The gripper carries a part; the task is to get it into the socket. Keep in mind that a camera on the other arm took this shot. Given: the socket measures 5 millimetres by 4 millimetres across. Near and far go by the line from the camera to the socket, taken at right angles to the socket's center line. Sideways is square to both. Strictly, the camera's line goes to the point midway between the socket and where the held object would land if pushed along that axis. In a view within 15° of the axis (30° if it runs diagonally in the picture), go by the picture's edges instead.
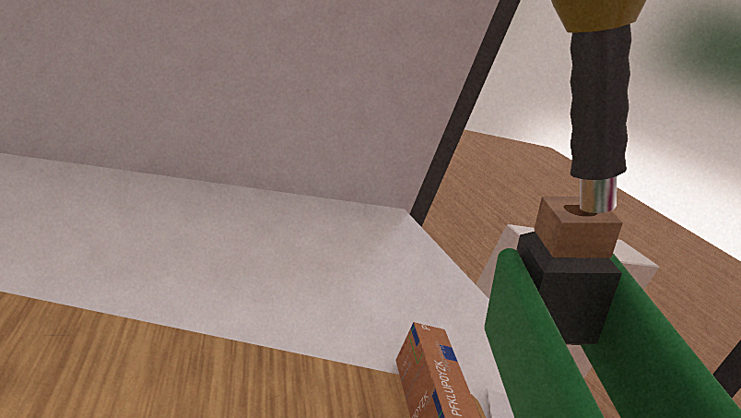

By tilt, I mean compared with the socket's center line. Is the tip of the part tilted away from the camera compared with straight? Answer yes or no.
no

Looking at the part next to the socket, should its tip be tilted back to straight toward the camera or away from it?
Its tip should be tilted back away from the camera.

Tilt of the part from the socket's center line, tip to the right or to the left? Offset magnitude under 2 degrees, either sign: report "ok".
Right

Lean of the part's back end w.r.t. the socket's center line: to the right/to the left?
Left

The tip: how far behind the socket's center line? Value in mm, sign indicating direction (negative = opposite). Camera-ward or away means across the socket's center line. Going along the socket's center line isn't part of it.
-9.5

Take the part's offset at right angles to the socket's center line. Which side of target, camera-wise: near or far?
Near.

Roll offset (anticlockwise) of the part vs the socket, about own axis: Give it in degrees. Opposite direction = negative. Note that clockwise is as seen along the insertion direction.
31

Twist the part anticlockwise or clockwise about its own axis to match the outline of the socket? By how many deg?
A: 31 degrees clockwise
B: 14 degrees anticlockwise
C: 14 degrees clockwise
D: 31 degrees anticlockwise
A

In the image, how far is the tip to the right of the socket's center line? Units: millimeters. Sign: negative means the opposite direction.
2.0

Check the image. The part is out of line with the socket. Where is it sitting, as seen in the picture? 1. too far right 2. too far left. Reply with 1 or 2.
1

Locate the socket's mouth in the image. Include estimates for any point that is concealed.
(580, 209)

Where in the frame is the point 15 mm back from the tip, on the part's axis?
(599, 98)

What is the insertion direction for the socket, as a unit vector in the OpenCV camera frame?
[0.01, 0.85, 0.52]

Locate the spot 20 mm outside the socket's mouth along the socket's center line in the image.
(617, 80)

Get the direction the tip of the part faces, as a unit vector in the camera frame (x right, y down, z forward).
[0.19, 0.90, 0.39]

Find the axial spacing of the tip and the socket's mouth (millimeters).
5.1

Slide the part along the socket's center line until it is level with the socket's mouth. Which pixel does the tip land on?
(587, 238)
